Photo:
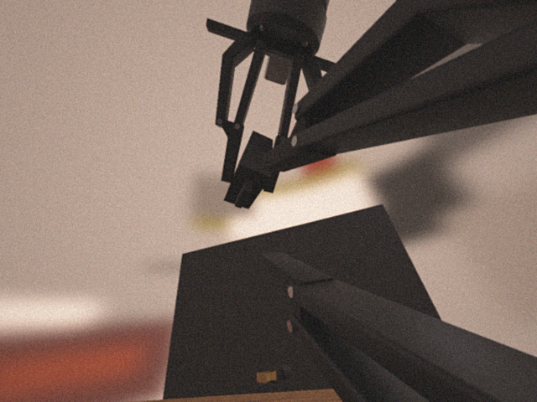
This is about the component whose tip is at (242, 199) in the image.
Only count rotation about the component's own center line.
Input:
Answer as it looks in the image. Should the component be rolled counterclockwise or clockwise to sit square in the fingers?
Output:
Counterclockwise

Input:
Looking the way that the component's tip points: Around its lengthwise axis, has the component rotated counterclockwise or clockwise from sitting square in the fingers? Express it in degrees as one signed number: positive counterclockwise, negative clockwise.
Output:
10

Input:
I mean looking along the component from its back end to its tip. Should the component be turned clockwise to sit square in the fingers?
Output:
Yes
